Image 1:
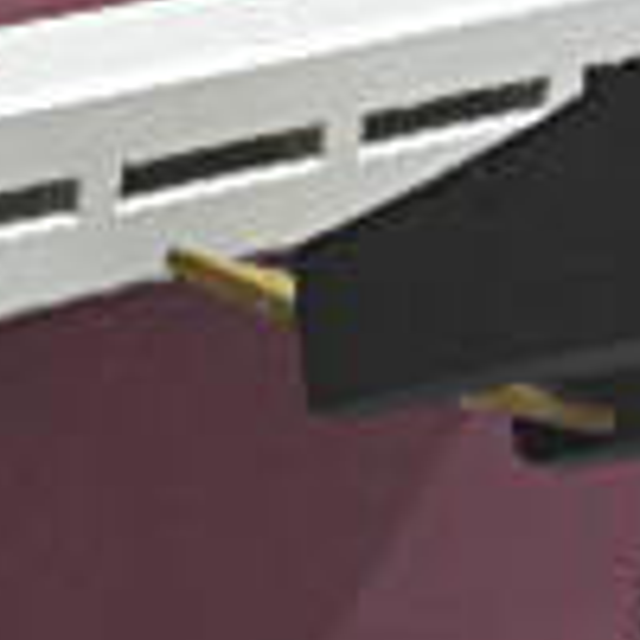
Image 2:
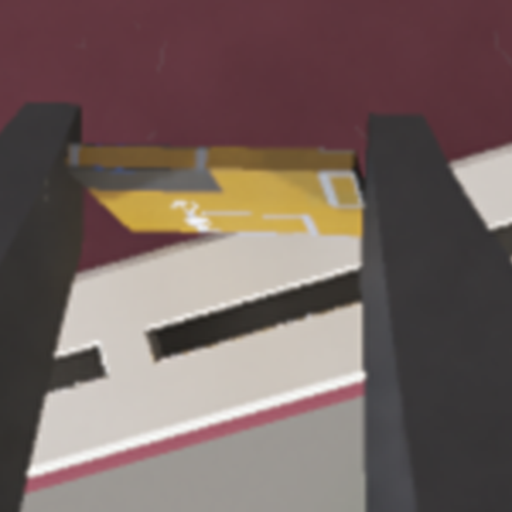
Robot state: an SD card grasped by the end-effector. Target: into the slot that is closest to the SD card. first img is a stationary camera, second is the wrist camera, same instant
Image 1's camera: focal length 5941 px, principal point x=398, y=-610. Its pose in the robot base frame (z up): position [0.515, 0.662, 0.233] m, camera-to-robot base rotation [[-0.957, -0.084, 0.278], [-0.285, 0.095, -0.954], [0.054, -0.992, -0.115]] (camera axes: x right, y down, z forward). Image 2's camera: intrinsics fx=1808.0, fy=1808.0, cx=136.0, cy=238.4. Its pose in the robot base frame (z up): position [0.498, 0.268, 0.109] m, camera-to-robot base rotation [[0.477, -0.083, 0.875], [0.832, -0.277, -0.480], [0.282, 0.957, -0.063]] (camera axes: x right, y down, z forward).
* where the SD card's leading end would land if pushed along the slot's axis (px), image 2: x=251, y=224
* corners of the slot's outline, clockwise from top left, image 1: x=122, y=166, x=325, y=123, x=323, y=162, x=120, y=207
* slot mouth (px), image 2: x=269, y=310
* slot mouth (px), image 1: x=224, y=164
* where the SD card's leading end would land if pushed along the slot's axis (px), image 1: x=213, y=267
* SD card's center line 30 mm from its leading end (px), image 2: x=211, y=163
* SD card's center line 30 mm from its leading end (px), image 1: x=519, y=398

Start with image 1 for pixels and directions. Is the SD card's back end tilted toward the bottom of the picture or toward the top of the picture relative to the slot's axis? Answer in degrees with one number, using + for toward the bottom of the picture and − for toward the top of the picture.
+6

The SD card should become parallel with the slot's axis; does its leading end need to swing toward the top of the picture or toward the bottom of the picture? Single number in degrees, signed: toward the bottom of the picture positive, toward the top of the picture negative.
+6

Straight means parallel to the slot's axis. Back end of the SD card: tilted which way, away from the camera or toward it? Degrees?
Away from the camera, 5°
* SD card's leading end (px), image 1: x=244, y=275
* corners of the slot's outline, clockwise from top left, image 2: x=145, y=329, x=386, y=258, x=396, y=291, x=154, y=362
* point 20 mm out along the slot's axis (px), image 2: x=267, y=310
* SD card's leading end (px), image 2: x=250, y=223

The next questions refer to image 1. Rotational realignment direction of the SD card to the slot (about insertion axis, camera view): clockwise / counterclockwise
counterclockwise

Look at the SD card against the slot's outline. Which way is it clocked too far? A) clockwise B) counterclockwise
A
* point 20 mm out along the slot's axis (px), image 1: x=400, y=212

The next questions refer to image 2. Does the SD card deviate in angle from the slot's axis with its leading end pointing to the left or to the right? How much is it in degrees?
right, 5°

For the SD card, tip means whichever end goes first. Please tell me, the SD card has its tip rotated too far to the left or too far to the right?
Too far to the right.
